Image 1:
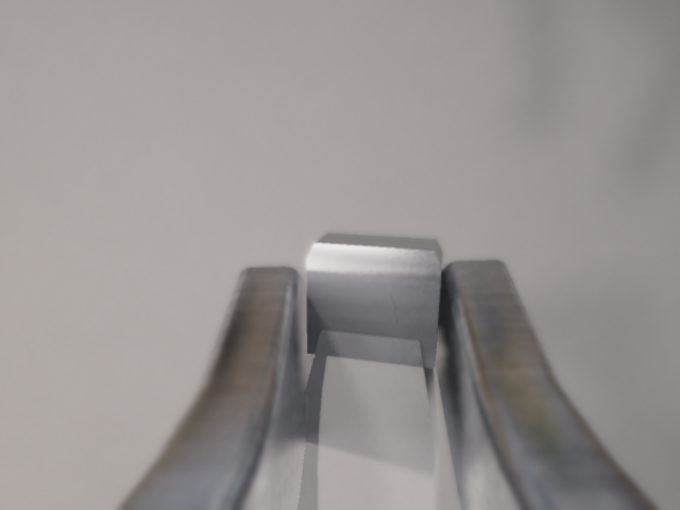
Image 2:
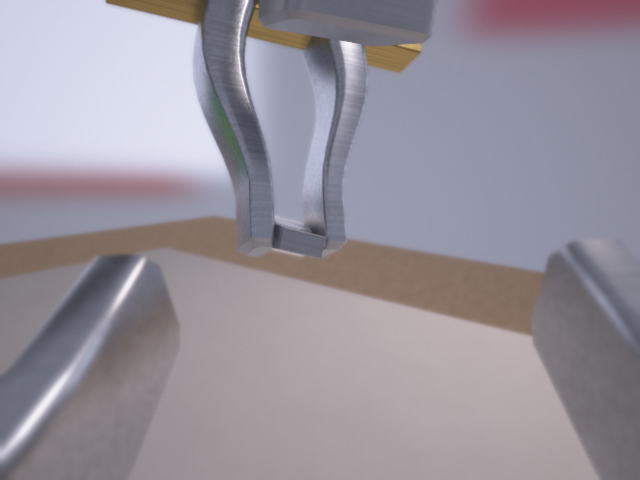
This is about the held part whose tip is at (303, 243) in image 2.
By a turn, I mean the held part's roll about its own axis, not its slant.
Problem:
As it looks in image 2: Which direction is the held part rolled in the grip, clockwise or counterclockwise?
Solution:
clockwise

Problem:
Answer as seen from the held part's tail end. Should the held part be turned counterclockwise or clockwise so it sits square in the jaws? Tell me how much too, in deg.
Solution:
clockwise, 10°

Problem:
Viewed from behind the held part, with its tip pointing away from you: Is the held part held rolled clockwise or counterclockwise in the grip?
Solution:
counterclockwise

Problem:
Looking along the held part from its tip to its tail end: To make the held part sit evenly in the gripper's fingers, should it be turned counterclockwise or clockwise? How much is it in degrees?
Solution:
counterclockwise, 10°
